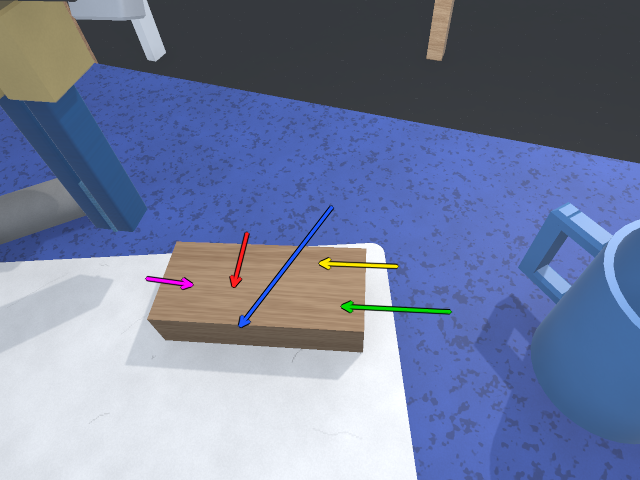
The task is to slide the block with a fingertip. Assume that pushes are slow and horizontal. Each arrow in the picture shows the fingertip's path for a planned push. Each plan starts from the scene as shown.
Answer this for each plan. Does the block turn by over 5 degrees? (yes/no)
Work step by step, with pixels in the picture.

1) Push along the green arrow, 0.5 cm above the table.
Center of mass: (265, 294)
Path: (449, 311) to (343, 306)
Looking along the push, its line passes 0.1 cm left of the center of mass.
That leaves almost no lever to turn it.
Answer: no

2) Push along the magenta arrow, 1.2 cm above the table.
Center of mass: (265, 294)
Path: (147, 278) to (190, 284)
Looking along the push, its line passes 0.1 cm left of the center of mass.
That leaves almost no lever to turn it.
Answer: no
